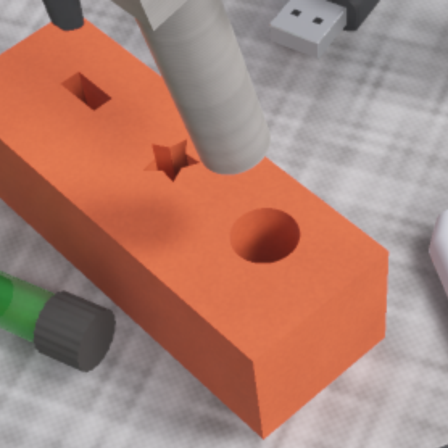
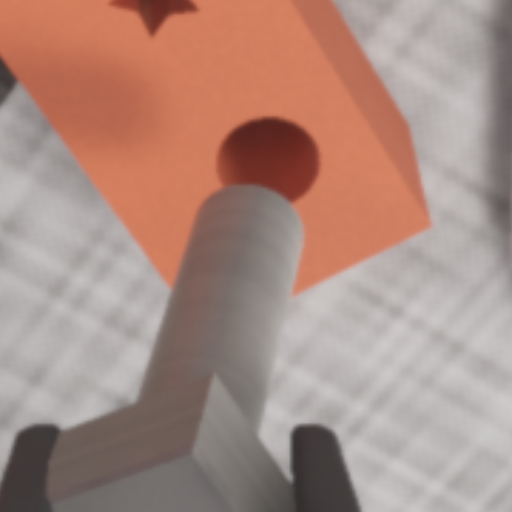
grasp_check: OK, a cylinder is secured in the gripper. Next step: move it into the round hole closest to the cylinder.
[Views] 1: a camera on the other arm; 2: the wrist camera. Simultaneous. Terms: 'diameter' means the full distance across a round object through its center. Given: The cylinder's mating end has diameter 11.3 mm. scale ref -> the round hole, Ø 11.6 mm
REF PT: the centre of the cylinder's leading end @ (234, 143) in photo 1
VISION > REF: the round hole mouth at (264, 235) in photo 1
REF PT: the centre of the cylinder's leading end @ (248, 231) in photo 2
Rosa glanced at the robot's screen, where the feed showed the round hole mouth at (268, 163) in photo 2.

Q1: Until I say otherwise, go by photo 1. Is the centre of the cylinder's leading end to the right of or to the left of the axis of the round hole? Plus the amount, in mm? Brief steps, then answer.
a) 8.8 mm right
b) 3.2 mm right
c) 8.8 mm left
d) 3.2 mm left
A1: Tip at (234, 143), round hole at (264, 235)
Gap along the axis ≈ 19.5 mm
Pushed straight in, it lands at (244, 226)
Its miss has a component of 19.4 px to the left
Scale that way ≈ 6.1 px/mm
Offset = 19.4 / 6.1 = 3.2 mm
Answer: d
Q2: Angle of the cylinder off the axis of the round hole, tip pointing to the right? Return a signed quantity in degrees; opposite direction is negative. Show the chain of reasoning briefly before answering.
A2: Tip at (234, 143)
20 mm back along its center line: (197, 54)
If it were straight, that would be at (221, 41)
The difference has a component of 25.6 px to the left
At about 7.36 px/mm, that's 25.6 / 7.36 = 3.5 mm
Its rear end leans asin(3.5 / 20) = 10° that way, so its tip points to the right
Answer: 10
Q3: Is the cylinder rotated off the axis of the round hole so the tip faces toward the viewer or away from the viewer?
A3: Away
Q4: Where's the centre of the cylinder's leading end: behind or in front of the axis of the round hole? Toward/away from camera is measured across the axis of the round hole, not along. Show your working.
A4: Photo 1: tip at (234, 143), round hole at (264, 235)
Photo 2: tip at (248, 231), round hole at (268, 163)
Let g be the gap along the axis, d the offset away from photo 1's camera, and s the offset to the right in photo 1
s ≈ -3.2 mm
In photo 1 it looks 14.1 mm out along the axis: 0.63 g + 0.78 d + 0.01 s = 14.1
In photo 2 it looks 6.7 mm out along the axis: 0.48 g - 0.86 d + 0.18 s = 6.7
Solving: g = 19.5 mm, d = 2.4 mm
Answer: Behind
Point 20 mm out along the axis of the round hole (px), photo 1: (256, 150)
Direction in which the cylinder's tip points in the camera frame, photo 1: [0.23, 0.43, 0.87]
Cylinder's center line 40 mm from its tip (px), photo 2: (176, 493)
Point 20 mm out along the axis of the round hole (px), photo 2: (276, 257)
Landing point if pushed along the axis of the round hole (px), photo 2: (242, 141)
